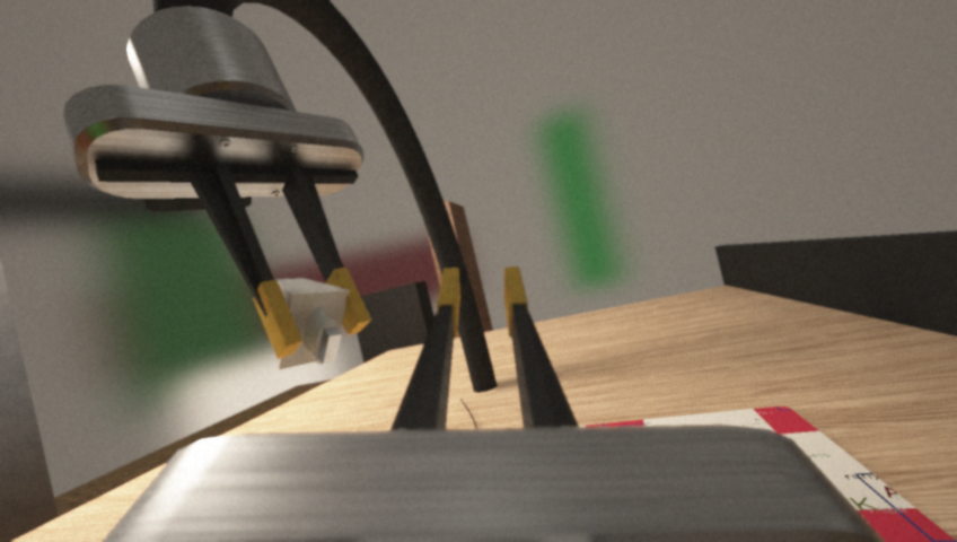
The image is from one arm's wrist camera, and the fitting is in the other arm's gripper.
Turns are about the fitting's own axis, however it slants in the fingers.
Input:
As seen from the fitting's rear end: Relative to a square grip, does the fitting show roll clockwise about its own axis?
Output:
No
